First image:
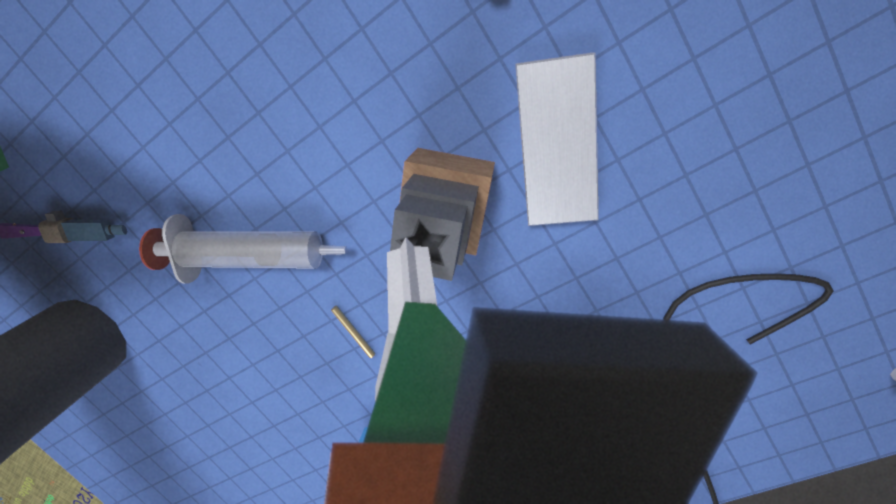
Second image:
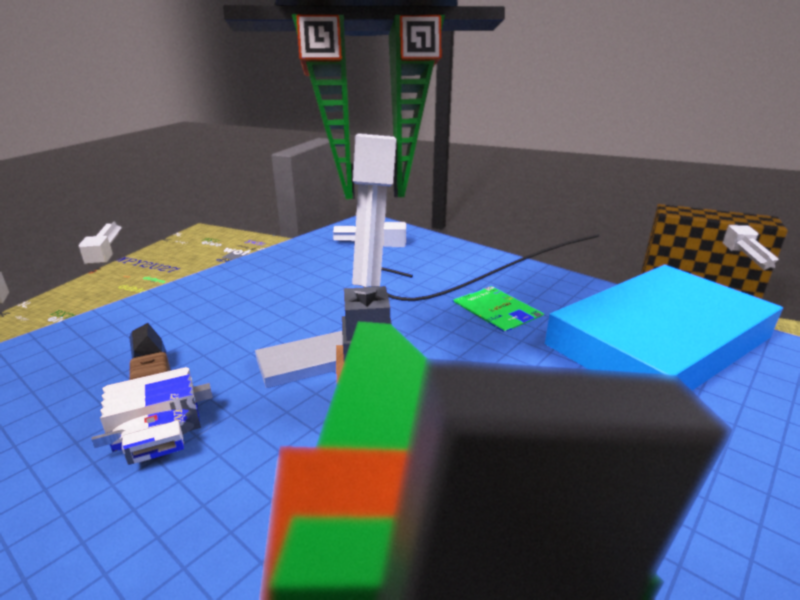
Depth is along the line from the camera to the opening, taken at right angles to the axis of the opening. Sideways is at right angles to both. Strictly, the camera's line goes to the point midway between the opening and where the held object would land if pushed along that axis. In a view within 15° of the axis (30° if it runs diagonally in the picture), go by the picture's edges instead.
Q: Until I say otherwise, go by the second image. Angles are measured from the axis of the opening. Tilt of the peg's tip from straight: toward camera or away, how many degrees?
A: Toward, 16°
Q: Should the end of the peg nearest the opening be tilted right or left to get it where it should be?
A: right
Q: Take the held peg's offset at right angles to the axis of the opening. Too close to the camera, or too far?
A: Too close.
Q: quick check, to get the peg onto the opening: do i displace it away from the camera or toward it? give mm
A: away from the camera, 3.6 mm
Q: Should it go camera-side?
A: No.
